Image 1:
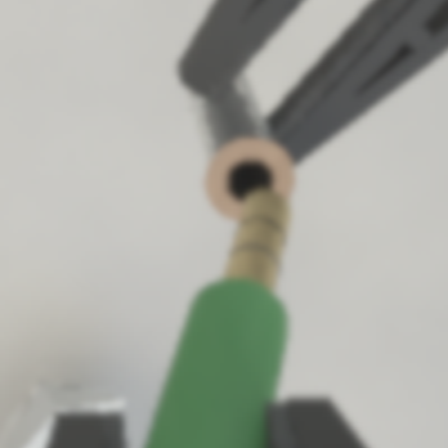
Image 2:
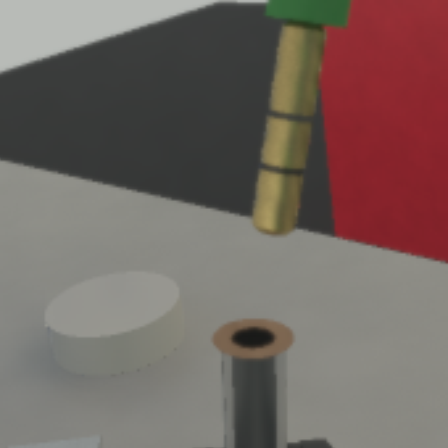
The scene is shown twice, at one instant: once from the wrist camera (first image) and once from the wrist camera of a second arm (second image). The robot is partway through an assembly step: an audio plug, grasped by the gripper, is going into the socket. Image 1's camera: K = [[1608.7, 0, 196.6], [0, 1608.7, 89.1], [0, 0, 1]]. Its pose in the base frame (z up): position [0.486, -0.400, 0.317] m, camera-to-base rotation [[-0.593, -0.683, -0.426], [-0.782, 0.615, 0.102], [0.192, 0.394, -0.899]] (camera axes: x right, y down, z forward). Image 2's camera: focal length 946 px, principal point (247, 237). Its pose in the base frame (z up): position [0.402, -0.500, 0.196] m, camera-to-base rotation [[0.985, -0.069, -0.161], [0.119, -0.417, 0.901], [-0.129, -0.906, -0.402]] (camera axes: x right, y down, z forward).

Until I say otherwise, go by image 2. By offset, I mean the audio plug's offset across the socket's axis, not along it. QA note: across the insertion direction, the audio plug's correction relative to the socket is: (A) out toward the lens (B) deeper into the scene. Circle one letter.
B
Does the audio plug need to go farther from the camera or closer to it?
Farther from the camera, by 3 mm.
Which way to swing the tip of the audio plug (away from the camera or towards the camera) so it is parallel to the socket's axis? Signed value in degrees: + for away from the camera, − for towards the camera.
11
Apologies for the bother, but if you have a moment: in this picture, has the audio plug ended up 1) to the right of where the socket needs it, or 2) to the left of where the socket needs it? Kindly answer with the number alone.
1
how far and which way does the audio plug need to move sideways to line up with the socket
3 mm left
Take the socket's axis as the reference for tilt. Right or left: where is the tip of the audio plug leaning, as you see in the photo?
left
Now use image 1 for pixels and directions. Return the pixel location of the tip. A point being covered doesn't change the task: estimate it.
(268, 209)
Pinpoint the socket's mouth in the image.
(249, 181)
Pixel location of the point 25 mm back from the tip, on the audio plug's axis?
(243, 302)
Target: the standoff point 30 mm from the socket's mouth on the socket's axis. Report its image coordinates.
(282, 278)
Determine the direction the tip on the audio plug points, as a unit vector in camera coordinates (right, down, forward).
[0.15, -0.35, 0.93]
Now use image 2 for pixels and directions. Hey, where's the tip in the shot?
(272, 232)
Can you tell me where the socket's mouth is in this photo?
(253, 337)
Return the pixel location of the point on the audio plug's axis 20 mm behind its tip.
(294, 94)
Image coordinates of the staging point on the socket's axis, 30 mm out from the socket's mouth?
(249, 152)
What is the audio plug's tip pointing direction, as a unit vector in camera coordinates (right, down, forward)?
[-0.15, 0.97, 0.21]
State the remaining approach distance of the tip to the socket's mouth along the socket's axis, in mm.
19 mm
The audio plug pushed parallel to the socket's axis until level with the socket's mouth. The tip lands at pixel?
(273, 346)
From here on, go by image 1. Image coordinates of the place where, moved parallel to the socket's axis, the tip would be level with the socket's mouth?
(248, 153)
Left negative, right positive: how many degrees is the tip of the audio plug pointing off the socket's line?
14°
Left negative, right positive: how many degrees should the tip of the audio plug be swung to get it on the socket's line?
-14°
